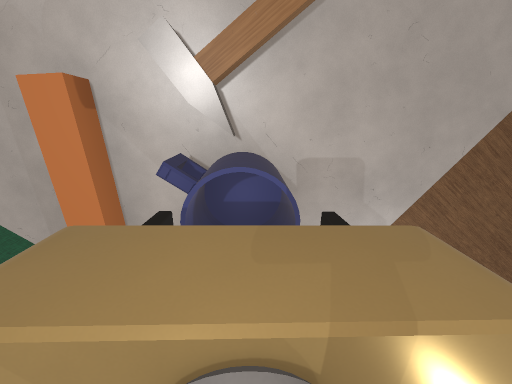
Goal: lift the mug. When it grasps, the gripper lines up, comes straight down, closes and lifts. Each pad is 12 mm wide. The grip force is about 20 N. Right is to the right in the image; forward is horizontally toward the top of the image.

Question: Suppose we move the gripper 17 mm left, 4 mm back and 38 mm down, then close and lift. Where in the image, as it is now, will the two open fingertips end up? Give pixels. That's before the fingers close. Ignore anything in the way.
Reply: [167, 204] and [286, 204]

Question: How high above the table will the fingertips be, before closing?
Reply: 52 mm

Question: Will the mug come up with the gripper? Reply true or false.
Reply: false
